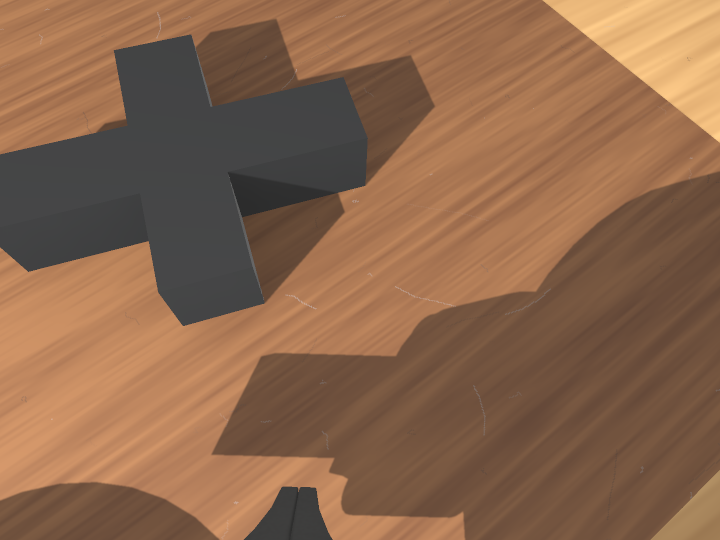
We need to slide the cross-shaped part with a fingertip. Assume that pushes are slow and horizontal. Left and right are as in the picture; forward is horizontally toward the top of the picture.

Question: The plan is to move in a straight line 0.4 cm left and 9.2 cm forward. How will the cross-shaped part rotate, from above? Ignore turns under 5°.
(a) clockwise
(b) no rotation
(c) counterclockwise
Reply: c

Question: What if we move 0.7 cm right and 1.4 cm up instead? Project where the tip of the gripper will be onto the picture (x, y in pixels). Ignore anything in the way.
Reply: (331, 497)
